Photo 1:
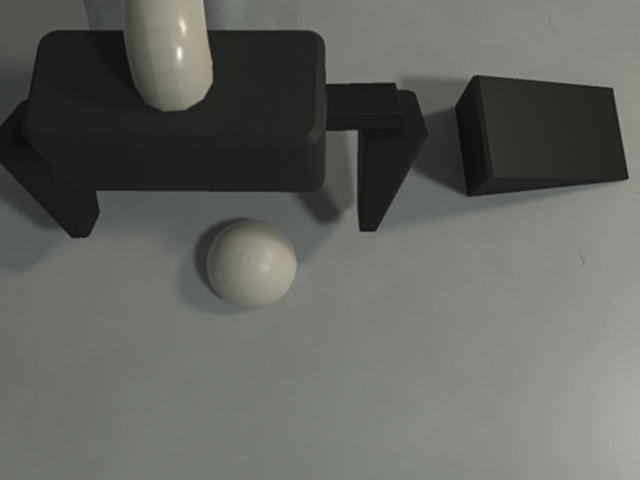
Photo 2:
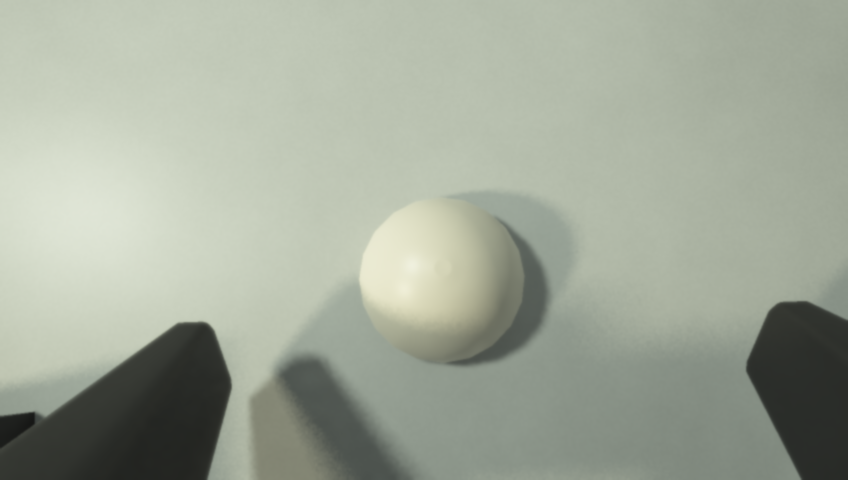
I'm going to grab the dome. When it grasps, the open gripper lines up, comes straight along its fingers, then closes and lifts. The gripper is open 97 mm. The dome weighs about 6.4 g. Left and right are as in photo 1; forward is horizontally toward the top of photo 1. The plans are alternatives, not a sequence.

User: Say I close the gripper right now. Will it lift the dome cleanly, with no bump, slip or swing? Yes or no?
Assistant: No

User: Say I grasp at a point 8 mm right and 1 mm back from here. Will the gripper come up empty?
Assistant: Yes.

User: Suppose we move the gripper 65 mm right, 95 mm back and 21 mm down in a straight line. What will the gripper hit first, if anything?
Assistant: The table
